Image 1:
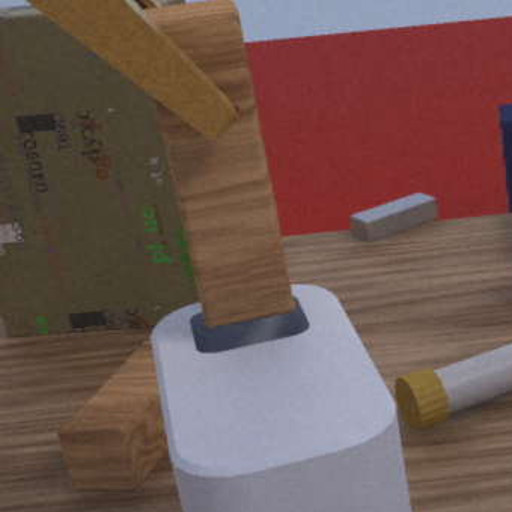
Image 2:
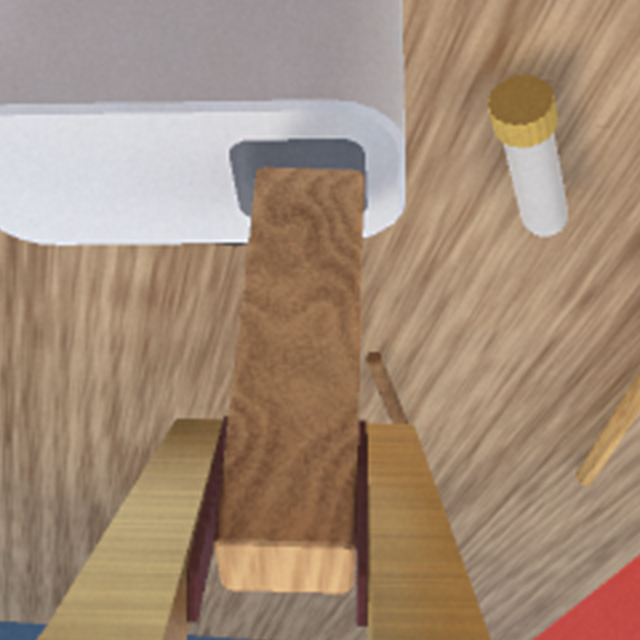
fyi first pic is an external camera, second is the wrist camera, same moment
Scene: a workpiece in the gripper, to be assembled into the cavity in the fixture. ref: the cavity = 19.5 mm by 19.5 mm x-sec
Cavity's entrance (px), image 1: (248, 322)
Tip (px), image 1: (248, 304)
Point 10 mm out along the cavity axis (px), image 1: (238, 270)
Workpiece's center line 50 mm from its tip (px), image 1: (189, 21)
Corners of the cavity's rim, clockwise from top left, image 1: (187, 314), (294, 291), (313, 331), (198, 356)
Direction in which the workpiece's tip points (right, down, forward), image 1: [0.09, 0.90, 0.42]
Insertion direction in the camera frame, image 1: [0.08, 0.91, 0.41]
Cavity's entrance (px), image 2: (300, 181)
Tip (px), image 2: (310, 199)
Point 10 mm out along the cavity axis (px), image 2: (296, 238)
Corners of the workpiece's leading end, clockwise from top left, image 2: (259, 166), (361, 170), (358, 229), (262, 226)
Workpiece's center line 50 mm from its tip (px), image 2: (286, 554)
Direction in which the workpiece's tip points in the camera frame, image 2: [0.01, -0.73, 0.68]
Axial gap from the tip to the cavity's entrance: 3 mm
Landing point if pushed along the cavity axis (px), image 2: (311, 183)
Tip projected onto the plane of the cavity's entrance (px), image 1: (251, 318)
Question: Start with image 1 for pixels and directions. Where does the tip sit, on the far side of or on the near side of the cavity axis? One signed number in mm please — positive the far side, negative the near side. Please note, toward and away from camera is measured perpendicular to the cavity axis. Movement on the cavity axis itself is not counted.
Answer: 2
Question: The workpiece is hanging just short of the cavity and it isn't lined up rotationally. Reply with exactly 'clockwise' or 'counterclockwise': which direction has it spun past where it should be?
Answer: clockwise
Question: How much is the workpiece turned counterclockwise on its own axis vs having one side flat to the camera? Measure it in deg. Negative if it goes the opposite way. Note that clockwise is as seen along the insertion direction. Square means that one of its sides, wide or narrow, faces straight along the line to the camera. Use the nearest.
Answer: 0
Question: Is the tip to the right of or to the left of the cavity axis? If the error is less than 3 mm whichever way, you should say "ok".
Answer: ok
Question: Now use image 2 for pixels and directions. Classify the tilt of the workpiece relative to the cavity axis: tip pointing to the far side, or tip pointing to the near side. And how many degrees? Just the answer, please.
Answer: 0°
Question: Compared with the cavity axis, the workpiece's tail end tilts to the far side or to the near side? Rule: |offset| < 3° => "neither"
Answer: neither
